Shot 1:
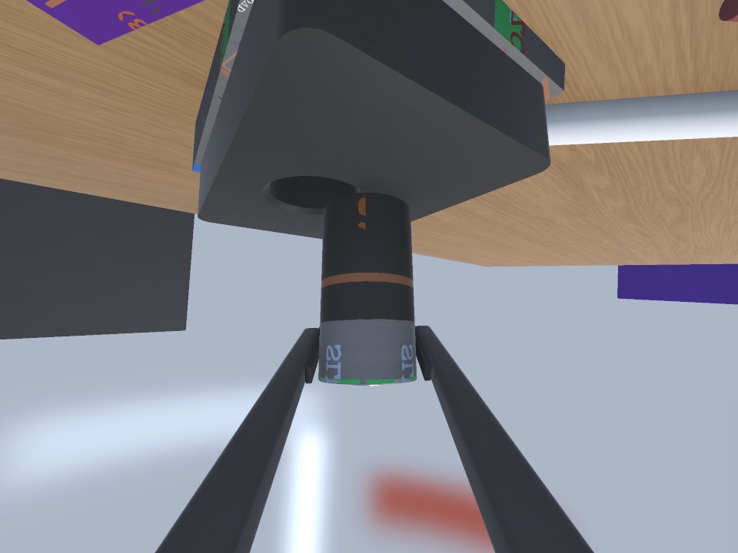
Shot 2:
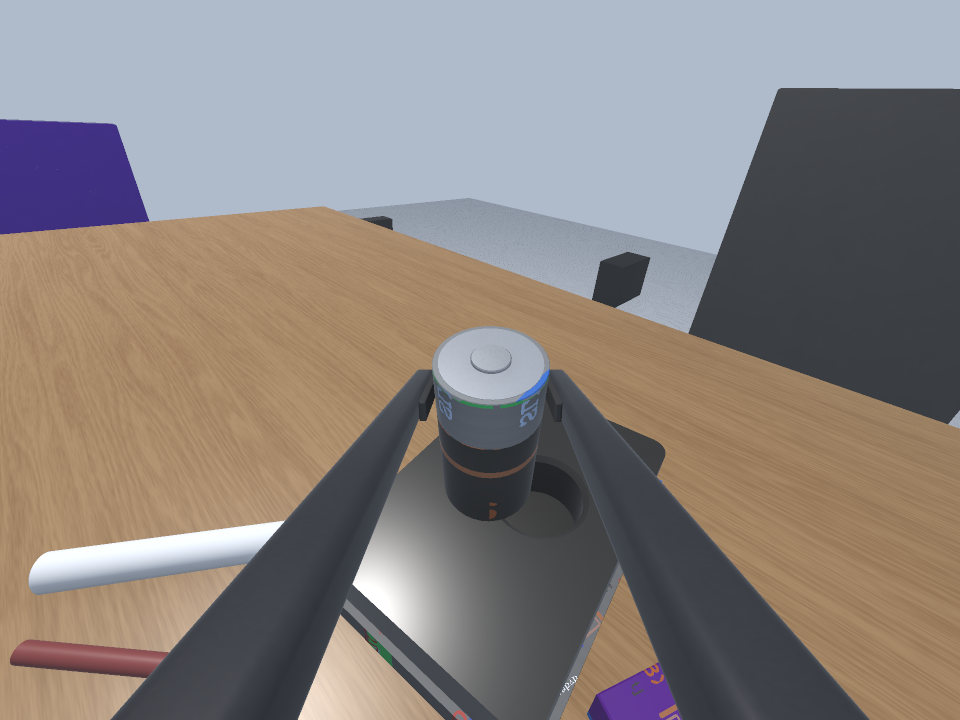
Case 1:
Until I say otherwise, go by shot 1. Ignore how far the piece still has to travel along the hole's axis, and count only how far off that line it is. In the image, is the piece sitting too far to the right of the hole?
Yes
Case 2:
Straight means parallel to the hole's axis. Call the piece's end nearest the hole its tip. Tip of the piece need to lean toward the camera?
Yes
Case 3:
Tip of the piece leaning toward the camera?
No
